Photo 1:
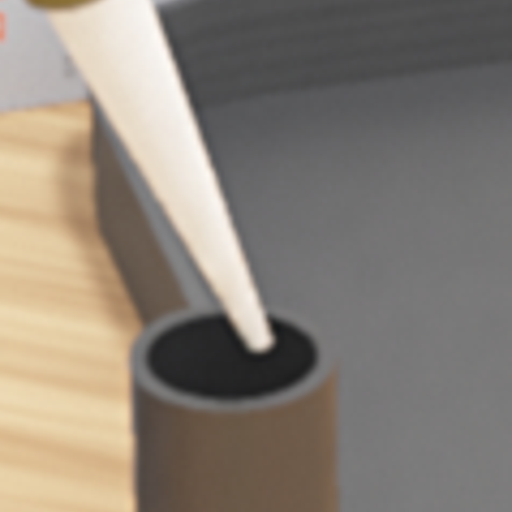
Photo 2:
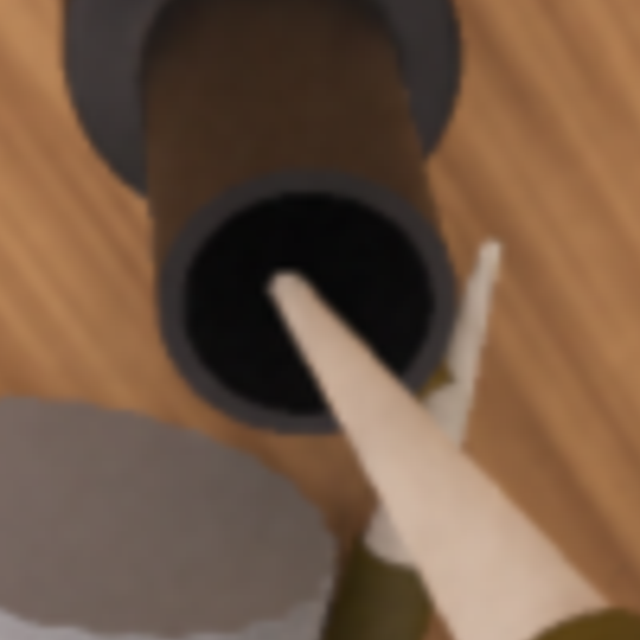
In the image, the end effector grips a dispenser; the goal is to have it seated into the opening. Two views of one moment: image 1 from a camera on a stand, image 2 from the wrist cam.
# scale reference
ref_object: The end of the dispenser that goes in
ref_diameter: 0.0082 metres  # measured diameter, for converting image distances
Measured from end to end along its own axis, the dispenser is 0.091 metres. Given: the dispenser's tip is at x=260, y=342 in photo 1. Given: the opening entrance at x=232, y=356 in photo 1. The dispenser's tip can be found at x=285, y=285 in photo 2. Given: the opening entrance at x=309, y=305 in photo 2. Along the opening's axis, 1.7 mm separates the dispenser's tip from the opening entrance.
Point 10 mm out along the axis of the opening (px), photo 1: x=229, y=251
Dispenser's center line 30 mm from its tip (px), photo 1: x=121, y=54
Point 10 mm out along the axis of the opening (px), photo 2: x=322, y=379
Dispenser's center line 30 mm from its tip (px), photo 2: x=506, y=593
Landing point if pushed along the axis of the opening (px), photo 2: x=283, y=273
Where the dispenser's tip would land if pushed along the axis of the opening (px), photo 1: x=260, y=360

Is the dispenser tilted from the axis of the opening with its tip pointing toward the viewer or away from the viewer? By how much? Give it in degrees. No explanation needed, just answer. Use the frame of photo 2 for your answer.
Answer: Toward, 13 degrees

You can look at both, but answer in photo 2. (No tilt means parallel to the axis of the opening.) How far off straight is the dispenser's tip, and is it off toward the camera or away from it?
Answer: 13°, toward the camera

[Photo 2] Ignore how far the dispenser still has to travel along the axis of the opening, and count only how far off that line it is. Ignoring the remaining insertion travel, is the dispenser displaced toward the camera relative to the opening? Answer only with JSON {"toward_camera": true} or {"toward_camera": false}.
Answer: {"toward_camera": true}

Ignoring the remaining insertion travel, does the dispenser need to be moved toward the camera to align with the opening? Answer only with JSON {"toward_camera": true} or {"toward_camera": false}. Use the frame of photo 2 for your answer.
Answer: {"toward_camera": false}

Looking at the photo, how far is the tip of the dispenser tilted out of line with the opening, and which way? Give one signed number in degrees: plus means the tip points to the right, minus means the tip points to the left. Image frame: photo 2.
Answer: -17°

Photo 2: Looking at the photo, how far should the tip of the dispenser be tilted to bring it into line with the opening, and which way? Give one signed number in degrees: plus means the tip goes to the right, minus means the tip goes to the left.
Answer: 17°

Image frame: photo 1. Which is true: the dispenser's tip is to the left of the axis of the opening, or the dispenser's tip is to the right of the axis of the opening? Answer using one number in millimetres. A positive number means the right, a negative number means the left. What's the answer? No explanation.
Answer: +2

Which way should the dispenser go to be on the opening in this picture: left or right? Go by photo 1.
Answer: left
